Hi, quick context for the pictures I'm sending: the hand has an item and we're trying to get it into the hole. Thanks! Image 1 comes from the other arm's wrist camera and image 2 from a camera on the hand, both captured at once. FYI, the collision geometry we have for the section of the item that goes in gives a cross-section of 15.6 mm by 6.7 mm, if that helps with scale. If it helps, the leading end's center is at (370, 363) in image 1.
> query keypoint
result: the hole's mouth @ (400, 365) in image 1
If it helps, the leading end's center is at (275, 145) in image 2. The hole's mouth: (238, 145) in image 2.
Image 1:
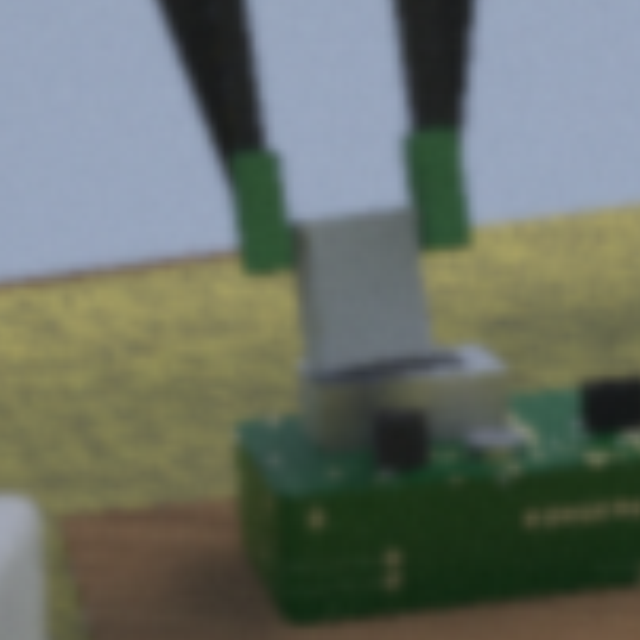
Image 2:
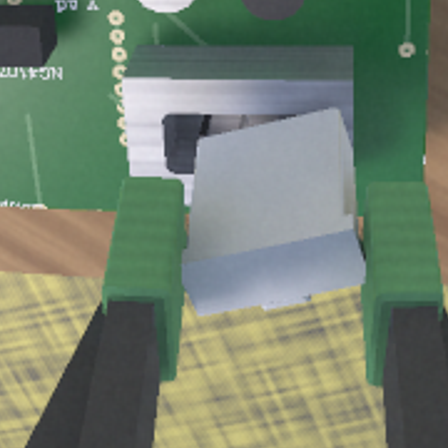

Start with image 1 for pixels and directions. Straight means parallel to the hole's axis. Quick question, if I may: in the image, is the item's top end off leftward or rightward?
It is off 5° leftward.

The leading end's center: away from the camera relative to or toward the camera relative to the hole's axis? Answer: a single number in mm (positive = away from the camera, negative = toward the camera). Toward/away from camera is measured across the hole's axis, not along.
-1.2

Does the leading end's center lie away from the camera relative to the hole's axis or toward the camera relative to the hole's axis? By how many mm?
toward, 1.2 mm

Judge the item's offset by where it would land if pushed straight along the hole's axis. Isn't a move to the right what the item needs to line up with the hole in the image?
Yes

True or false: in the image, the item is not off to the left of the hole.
False

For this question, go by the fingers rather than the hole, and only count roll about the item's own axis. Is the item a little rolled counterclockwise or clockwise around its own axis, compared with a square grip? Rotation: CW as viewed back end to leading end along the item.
counterclockwise

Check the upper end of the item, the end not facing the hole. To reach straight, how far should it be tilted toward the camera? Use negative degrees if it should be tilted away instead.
9°

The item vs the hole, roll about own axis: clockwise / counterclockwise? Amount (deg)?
counterclockwise, 15°

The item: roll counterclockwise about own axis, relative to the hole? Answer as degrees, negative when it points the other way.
+15

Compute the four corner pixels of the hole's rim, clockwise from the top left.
(333, 365), (455, 353), (469, 365), (344, 377)

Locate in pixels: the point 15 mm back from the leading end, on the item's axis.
(355, 248)

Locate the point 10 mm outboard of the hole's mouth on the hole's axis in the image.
(396, 290)

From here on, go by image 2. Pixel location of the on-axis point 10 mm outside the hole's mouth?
(229, 193)

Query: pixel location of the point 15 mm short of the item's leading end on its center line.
(273, 241)

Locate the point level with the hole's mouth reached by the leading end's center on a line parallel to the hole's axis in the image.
(275, 142)

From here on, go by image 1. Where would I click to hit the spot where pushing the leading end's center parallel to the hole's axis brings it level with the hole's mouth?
(371, 368)

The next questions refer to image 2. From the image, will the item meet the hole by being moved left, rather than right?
Yes

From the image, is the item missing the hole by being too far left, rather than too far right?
No
